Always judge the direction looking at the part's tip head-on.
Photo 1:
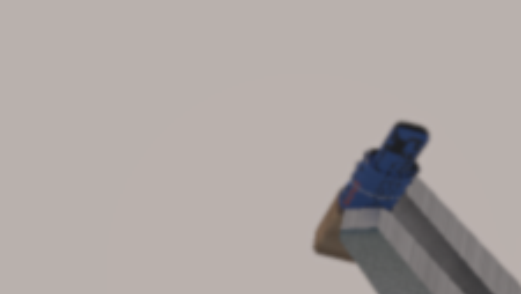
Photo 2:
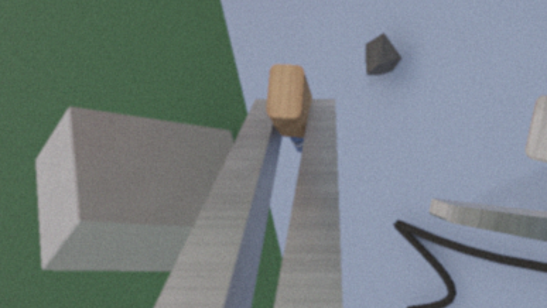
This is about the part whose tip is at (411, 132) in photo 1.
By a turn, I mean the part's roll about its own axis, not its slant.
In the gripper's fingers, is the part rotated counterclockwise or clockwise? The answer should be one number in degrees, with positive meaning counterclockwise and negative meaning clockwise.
+3

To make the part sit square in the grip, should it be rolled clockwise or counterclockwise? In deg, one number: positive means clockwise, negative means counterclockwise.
+3
